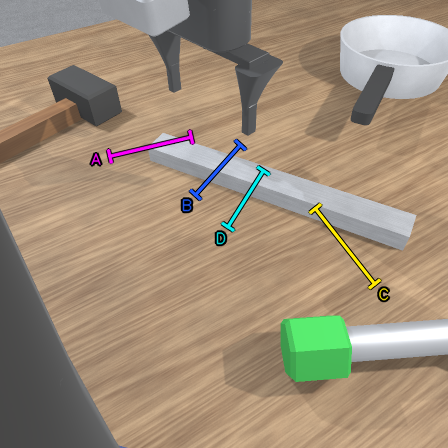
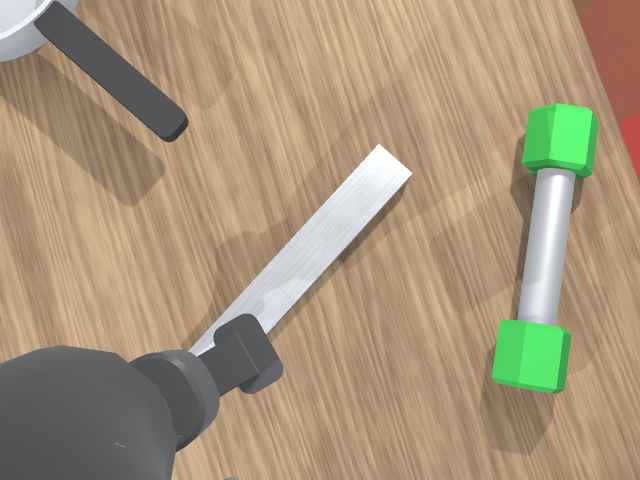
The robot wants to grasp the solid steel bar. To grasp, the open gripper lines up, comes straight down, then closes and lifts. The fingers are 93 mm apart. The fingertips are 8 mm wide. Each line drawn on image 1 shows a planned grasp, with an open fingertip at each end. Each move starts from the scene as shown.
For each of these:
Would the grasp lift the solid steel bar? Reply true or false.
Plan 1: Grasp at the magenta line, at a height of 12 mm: false
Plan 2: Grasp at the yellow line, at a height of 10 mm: false
